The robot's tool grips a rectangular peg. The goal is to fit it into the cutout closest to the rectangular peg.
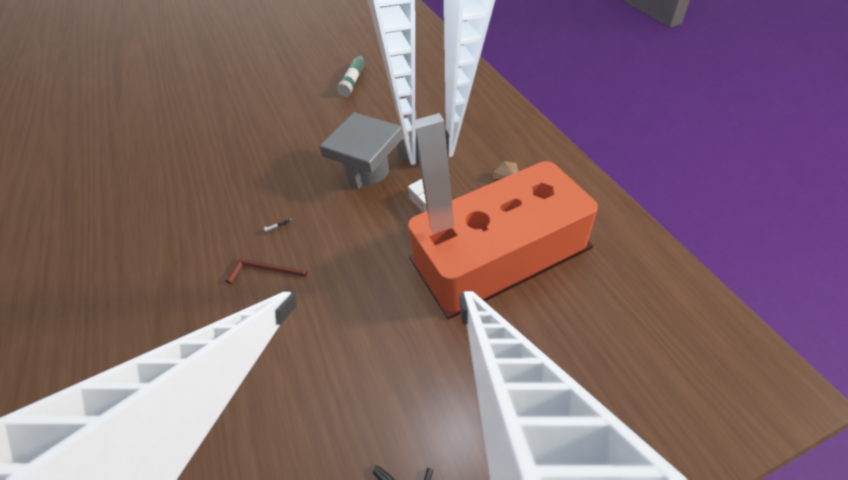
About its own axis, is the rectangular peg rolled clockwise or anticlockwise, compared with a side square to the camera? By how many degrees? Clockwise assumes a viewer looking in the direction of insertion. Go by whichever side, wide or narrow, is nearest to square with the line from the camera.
anticlockwise, 12°
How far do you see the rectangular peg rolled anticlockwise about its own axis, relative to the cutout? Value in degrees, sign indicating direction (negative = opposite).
-10
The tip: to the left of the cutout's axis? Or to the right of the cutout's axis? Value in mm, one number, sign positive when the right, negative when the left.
-0.2
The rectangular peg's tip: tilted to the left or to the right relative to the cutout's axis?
right
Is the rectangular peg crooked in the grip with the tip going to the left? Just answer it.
no
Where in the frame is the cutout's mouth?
[442, 235]
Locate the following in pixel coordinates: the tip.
[441, 226]
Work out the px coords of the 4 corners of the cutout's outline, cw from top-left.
[428, 236], [450, 226], [457, 235], [434, 245]
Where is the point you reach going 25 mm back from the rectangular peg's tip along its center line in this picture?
[438, 201]
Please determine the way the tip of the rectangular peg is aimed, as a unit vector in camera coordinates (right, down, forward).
[0.12, 0.65, 0.75]
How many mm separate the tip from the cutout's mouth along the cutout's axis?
11.6 mm
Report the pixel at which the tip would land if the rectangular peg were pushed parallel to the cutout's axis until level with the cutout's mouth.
[442, 237]
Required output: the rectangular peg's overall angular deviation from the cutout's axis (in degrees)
2°
